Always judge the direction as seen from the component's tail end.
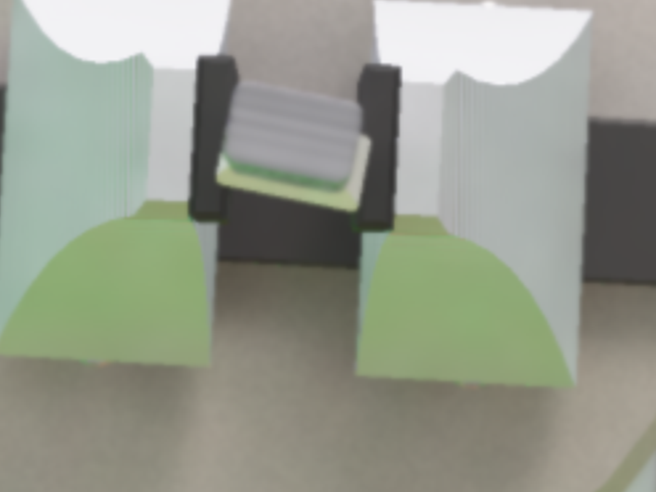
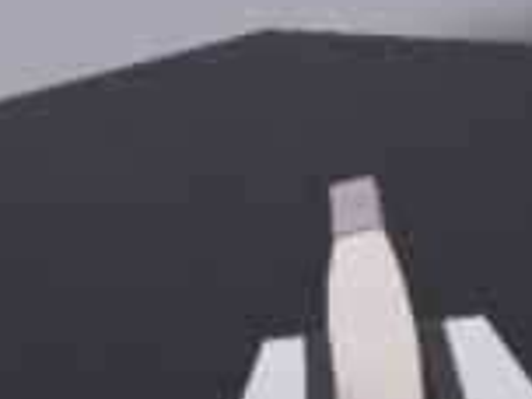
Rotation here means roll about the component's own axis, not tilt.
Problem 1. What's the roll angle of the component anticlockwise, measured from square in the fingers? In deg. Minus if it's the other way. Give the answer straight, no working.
+8
